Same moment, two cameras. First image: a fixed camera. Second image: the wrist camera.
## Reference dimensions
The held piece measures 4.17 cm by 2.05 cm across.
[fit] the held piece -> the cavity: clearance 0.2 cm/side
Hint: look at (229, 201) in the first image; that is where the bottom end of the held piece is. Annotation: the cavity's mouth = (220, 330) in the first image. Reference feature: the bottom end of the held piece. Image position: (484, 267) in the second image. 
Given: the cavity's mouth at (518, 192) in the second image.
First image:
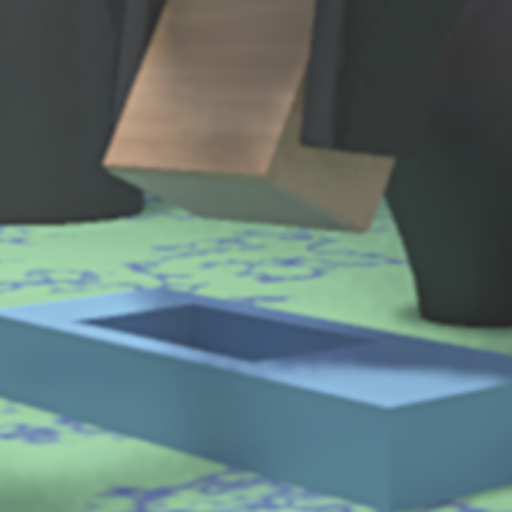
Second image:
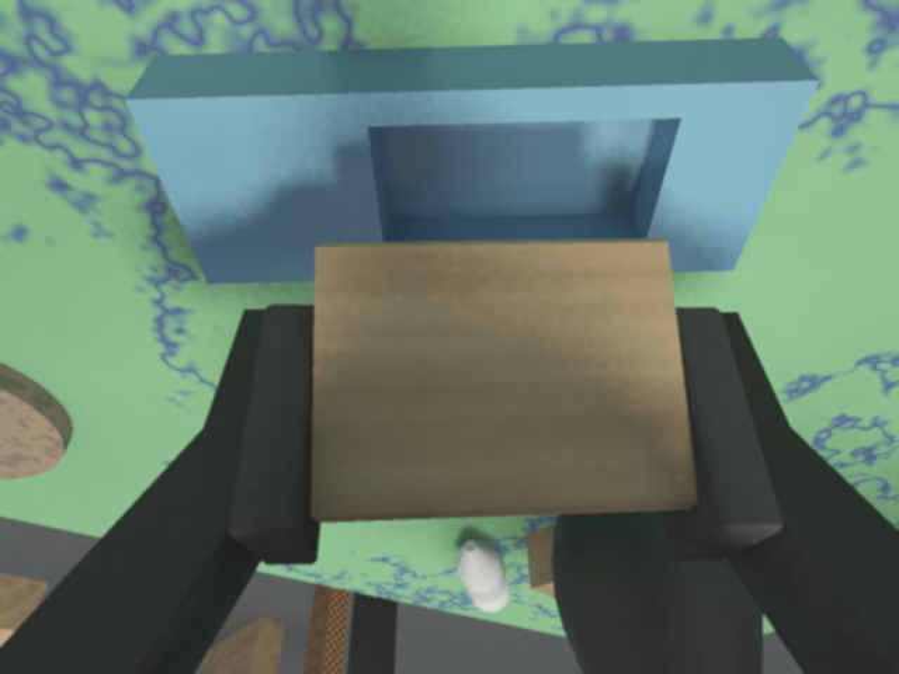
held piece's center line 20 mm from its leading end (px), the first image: (275, 79)
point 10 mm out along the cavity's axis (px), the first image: (219, 265)
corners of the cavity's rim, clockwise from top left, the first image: (70, 321), (193, 303), (381, 341), (252, 363)
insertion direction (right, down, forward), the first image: [0.02, 1.00, 0.06]
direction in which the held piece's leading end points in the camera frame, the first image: [-0.35, 0.91, -0.24]
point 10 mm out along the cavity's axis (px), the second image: (524, 232)
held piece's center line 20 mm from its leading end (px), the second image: (492, 416)
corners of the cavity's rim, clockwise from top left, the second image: (367, 126), (681, 117), (644, 246), (384, 253)
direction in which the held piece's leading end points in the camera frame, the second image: [-0.03, -0.97, 0.22]
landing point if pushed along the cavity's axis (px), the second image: (478, 177)
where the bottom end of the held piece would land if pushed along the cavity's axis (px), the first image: (231, 339)
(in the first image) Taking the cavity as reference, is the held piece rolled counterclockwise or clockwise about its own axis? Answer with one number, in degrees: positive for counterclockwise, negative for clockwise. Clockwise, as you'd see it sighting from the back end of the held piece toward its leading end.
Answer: -3
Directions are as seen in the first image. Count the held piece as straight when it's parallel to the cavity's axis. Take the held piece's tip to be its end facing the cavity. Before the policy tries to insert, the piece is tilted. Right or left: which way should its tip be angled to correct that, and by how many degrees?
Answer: Right, 21 degrees
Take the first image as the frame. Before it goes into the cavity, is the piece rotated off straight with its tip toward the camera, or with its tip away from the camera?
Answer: It's rotated with its tip toward the camera.
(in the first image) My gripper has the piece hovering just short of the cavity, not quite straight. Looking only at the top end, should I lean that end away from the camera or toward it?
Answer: Toward the camera.
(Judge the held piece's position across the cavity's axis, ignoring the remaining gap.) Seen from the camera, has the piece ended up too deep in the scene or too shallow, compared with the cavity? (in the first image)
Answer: Too shallow
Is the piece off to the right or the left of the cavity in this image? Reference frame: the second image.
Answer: The left
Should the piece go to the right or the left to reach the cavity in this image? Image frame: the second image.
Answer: The right
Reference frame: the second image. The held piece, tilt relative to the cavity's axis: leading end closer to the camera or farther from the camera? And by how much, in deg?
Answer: 28° closer
